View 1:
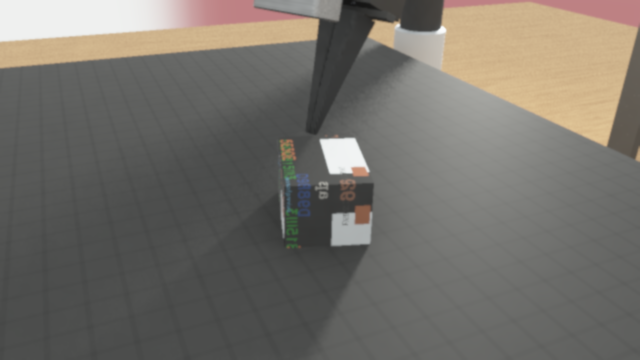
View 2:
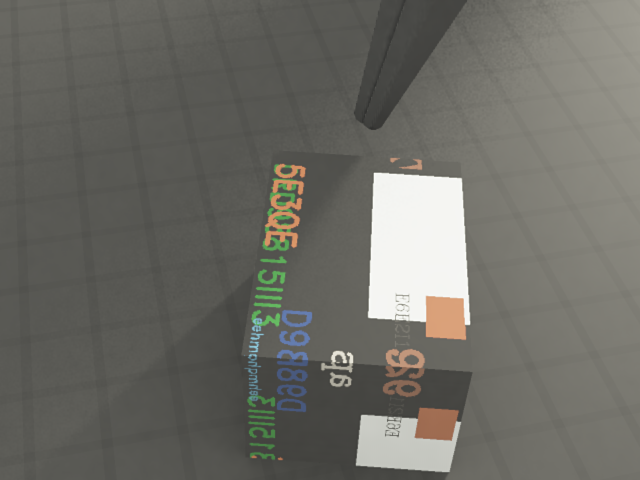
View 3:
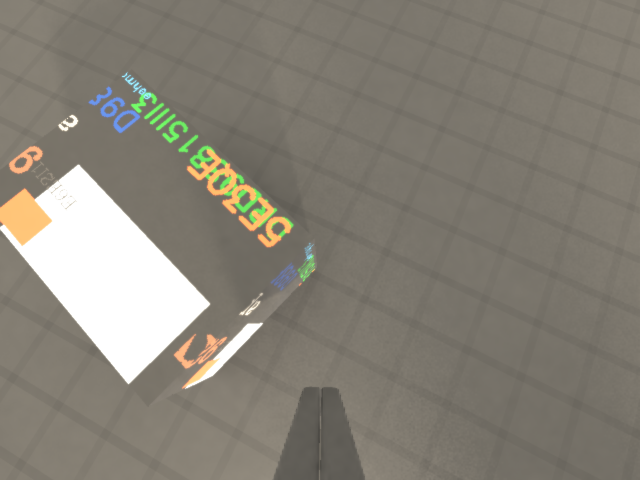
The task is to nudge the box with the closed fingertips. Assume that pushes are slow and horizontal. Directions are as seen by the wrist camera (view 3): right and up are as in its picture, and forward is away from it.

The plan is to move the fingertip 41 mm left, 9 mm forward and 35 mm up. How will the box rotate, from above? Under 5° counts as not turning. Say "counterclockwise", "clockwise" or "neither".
neither
